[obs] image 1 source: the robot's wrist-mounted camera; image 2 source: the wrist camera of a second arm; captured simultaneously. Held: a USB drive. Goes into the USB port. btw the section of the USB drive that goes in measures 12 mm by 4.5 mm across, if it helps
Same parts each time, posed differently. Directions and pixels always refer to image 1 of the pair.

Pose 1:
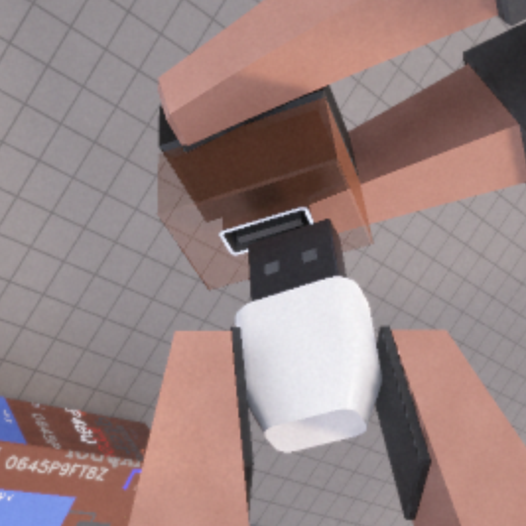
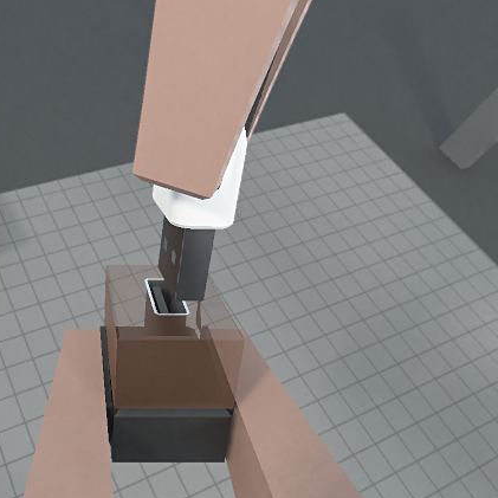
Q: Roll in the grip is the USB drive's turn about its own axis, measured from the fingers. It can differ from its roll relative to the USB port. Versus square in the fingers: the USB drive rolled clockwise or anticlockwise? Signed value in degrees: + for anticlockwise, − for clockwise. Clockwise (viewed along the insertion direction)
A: 28
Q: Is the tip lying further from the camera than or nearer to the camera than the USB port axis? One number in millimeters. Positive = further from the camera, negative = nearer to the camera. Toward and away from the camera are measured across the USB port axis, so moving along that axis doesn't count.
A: -2.1
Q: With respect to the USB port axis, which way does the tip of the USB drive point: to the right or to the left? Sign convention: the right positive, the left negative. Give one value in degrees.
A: 1
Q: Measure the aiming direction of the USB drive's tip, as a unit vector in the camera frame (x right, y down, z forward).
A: [-0.01, -0.70, 0.71]

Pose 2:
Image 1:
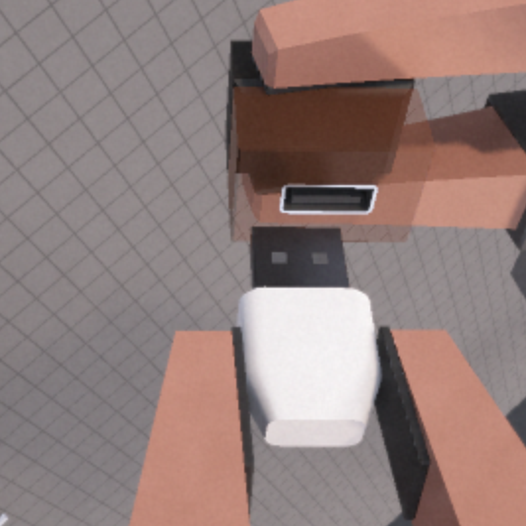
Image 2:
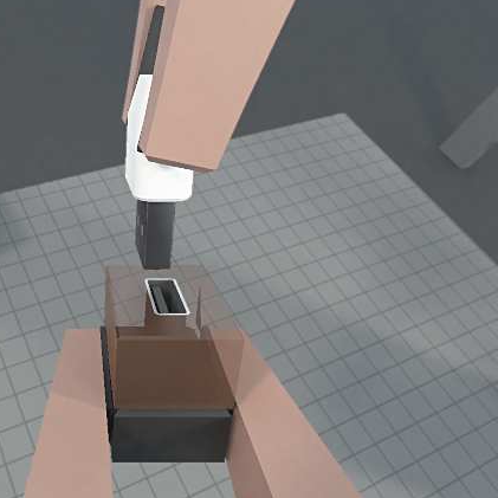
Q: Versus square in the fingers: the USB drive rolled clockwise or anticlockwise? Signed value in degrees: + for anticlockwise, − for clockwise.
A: 0
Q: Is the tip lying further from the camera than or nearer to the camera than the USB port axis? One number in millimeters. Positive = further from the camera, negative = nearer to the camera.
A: 0.9
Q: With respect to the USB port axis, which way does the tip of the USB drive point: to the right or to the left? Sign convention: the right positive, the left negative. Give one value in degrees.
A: 1
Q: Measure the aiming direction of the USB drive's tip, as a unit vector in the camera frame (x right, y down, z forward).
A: [0.00, -0.73, 0.68]
